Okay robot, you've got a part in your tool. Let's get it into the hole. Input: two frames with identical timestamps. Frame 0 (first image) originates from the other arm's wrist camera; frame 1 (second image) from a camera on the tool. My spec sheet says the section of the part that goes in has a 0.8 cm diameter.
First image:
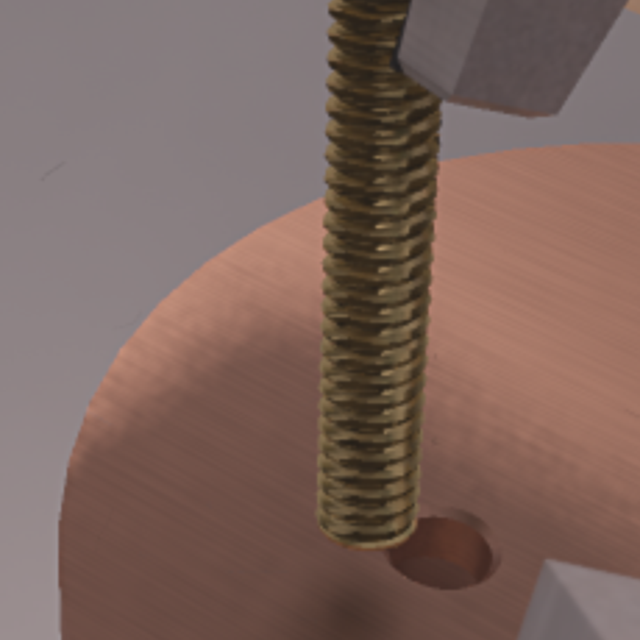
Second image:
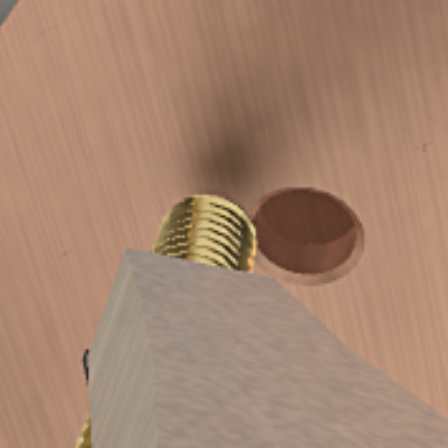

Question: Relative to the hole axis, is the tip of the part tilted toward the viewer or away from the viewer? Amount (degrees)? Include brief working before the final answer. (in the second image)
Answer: If it were straight, the part would be seen about 34° from end-on
It's seen about 24° from end-on
Its back end leans 34 - 24 = 10° toward the viewer, so its tip points away from the viewer
=> 10° away
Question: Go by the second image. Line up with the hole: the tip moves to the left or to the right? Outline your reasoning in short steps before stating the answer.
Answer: Tip at (208, 236), hole at (302, 237)
Gap along the axis ≈ 4.8 mm
Pushed straight in, it lands at (217, 206)
Its miss has a component of 90.1 px to the left
Scale that way ≈ 12.26 px/mm
Offset = 90.1 / 12.26 = 7.3 mm
=> right
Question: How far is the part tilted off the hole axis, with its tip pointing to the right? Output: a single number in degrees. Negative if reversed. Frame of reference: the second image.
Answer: -1
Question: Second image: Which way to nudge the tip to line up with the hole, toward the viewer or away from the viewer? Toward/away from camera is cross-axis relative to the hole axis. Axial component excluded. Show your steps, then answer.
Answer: The second image: tip at (208, 236), hole at (302, 237)
The first image: tip at (366, 524), hole at (441, 546)
Let g be the gap along the axis, d the offset away from the second image's camera, and s the offset to the right in the second image
s ≈ -7.4 mm
In the second image it looks 1.4 mm out along the axis: 0.55 g + 0.84 d + 0.05 s = 1.4
In the first image it looks 0.5 mm out along the axis: 0.73 g - 0.49 d + 0.47 s = 0.5
Solving: g = 4.8 mm, d = -1.0 mm
=> away
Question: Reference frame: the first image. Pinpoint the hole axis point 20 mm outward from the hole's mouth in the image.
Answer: (482, 351)
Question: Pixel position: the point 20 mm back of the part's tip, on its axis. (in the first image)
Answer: (376, 295)
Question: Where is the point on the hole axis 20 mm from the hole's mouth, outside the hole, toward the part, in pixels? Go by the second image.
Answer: (275, 387)
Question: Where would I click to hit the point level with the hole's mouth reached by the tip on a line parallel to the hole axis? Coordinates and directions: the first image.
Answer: (359, 568)
